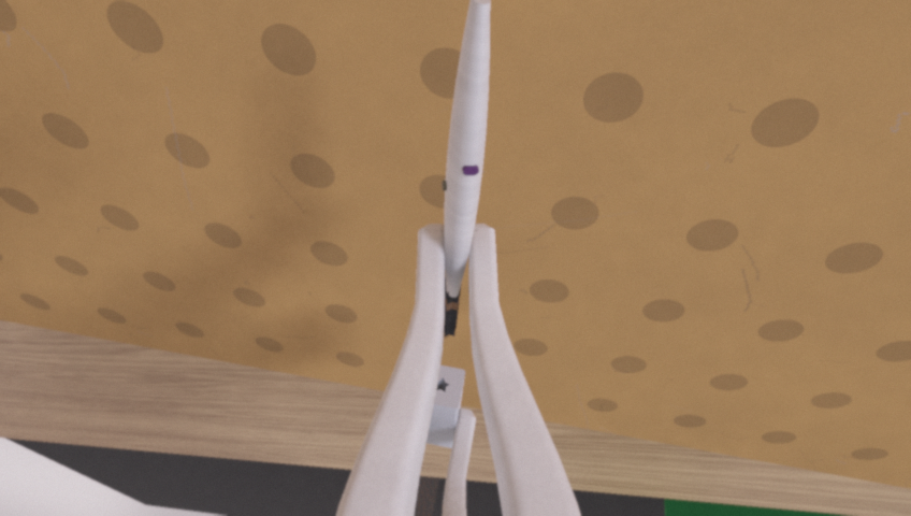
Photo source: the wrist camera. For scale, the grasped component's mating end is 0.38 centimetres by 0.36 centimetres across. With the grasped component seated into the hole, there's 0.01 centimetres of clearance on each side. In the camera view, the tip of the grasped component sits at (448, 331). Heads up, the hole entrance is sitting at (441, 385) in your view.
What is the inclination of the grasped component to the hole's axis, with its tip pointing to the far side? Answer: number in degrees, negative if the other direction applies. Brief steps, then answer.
If it were straight, the grasped component would be seen about 30° from end-on
It's seen about 38° from end-on
Its back end leans 38 - 30 = 8° to the far side, so its tip points to the near side
So: -8
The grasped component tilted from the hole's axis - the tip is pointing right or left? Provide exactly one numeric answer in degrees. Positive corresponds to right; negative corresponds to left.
-1
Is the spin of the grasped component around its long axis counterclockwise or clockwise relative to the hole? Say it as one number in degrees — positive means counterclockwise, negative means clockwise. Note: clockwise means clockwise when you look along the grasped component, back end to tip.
19
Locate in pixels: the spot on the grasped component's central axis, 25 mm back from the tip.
(456, 250)
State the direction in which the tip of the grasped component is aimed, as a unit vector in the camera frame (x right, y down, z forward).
[-0.07, 0.72, 0.69]
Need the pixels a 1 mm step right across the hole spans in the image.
3.8
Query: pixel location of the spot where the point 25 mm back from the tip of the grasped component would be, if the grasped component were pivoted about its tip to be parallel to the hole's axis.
(453, 264)
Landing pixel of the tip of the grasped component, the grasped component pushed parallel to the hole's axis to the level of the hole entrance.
(444, 382)
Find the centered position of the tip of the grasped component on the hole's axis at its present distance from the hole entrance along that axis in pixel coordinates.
(445, 334)
